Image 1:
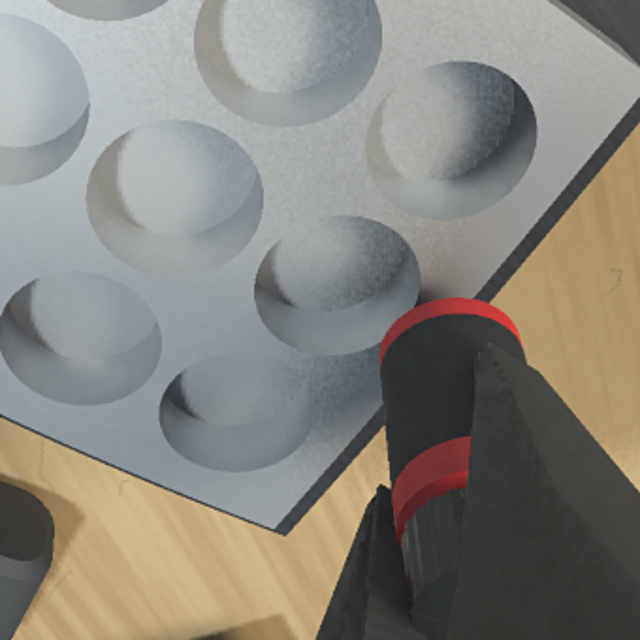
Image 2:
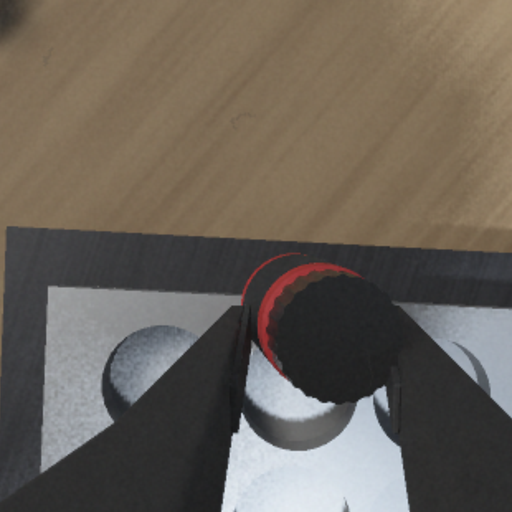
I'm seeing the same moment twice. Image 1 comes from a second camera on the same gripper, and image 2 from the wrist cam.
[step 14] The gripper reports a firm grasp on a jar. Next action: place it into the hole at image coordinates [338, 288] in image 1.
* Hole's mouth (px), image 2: (298, 391)
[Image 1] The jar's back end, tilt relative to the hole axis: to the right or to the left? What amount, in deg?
Left, 7 degrees
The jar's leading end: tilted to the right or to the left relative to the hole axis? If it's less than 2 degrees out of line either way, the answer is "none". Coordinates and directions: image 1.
Right
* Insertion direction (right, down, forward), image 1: [-0.23, -0.41, 0.88]
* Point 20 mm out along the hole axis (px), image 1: (358, 367)
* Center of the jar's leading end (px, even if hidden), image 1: (449, 345)
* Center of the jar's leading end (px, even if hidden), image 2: (292, 305)
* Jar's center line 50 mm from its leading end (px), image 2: (339, 339)
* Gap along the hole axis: 5.5 mm
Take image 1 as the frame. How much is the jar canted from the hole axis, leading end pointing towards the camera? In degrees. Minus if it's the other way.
1
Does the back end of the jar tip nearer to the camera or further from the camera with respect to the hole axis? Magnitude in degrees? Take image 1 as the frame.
Further, 1 degree
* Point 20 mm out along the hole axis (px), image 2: (303, 404)
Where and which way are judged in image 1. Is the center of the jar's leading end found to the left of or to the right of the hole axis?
Right
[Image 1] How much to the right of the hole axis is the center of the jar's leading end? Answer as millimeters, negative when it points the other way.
13.6
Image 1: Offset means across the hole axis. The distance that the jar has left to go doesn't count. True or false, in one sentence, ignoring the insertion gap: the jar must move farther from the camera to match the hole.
False, it must not move farther from the camera.
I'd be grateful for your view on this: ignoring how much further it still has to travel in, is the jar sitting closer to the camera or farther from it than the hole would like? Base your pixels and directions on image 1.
farther
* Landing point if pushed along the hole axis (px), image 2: (291, 304)
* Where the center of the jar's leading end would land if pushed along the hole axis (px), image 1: (441, 325)
